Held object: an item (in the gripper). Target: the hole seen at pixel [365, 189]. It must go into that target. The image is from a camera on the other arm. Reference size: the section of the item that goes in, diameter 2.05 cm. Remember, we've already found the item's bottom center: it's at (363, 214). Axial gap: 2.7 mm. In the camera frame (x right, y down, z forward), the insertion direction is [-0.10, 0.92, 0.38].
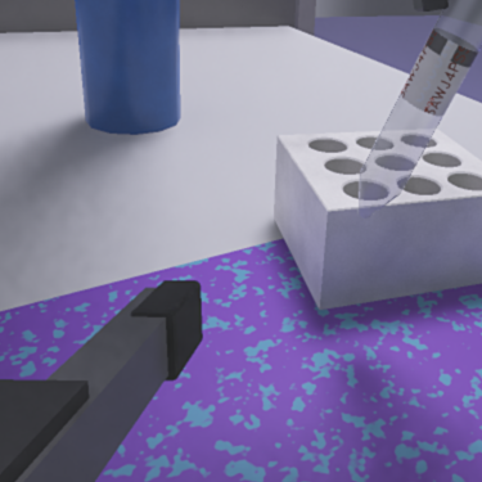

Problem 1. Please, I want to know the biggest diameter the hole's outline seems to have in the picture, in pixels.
46 px

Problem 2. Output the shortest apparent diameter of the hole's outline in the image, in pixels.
20 px

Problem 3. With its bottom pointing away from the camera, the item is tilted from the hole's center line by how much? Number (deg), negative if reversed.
1

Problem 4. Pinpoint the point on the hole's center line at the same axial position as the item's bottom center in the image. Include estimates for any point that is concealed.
(366, 184)

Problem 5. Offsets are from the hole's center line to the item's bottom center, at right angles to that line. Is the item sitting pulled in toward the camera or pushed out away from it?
Pulled in toward the camera, 33.2 mm.

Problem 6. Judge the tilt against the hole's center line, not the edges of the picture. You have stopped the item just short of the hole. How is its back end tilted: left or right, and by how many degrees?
Right, 19°

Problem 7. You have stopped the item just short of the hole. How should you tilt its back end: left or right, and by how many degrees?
Left, 19°

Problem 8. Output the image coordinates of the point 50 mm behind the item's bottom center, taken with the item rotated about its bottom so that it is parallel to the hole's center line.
(374, 111)

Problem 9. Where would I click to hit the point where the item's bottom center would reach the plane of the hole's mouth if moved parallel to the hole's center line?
(362, 220)

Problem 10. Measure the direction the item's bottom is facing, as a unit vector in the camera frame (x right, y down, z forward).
[-0.42, 0.82, 0.38]

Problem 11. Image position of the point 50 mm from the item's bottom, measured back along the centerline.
(412, 122)
